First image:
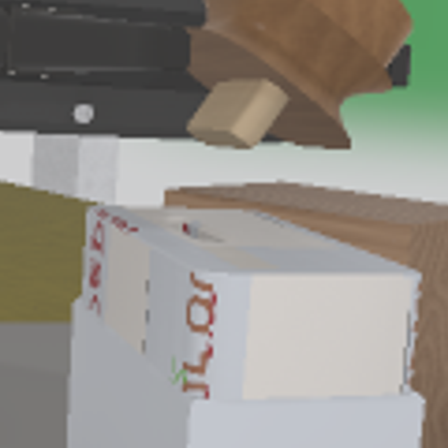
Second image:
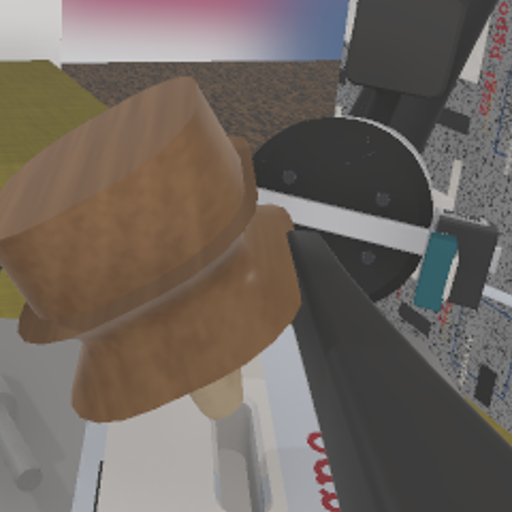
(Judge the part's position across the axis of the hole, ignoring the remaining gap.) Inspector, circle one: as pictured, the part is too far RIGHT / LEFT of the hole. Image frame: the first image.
Right

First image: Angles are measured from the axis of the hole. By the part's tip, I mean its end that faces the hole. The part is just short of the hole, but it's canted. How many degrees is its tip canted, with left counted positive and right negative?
+31°

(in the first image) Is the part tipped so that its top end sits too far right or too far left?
right

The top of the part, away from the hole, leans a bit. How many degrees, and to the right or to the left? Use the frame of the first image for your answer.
31° to the right

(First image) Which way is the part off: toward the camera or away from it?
Away from the camera, 2.7 mm.

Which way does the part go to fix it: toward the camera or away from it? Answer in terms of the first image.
Toward the camera, 2.7 mm.

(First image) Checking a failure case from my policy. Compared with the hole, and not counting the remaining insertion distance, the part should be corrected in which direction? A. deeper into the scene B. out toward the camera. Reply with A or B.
B

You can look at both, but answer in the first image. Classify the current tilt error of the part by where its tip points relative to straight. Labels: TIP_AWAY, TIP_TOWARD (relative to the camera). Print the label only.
TIP_TOWARD

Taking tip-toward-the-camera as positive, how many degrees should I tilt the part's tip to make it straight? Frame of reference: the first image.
-15 degrees
